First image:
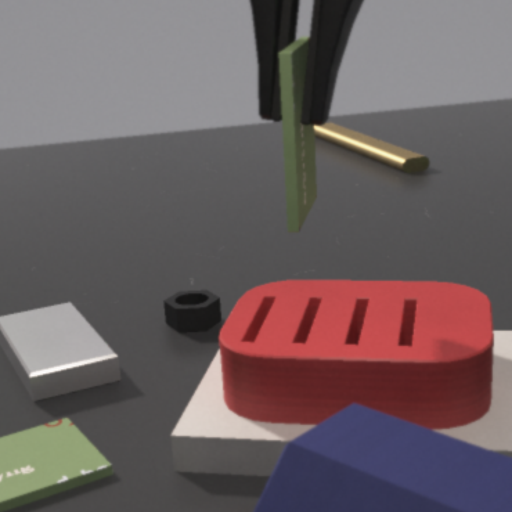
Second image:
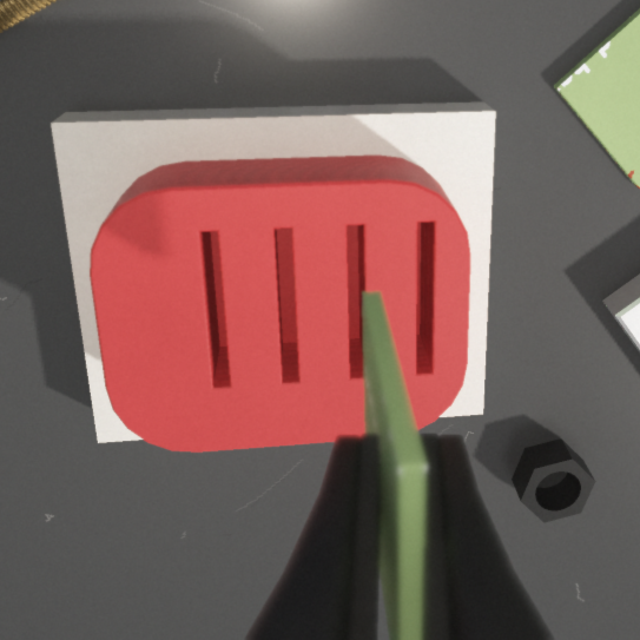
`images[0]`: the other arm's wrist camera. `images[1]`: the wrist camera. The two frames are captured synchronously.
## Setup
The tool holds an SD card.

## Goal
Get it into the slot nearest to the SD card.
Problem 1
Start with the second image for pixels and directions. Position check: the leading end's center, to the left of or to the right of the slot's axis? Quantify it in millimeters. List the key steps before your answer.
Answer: Leading end at [372, 383], slot at [356, 304]
Gap along the axis ≈ 21.8 mm
Pushed straight in, it lands at [357, 304]
Its miss has a component of 1.2 px right
Scale that way ≈ 6.93 px/mm
Offset = 1.2 / 6.93 = 0.2 mm
Answer: right, 0.2 mm

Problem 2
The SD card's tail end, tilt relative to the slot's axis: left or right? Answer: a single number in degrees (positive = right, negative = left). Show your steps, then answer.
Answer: Leading end at [372, 383]
30 mm back along its center line: [408, 573]
If it were straight, that would be at [407, 574]
The difference has a component of 0.7 px right
At about 12.17 px/mm, that's 0.7 / 12.17 = 0.1 mm
Its tail end leans asin(0.1 / 30) = 0° that way
Answer: 0
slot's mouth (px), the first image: [308, 318]
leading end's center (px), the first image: [303, 214]
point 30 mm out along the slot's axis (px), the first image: [302, 173]
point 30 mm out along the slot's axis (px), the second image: [378, 423]
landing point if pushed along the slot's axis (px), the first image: [307, 318]
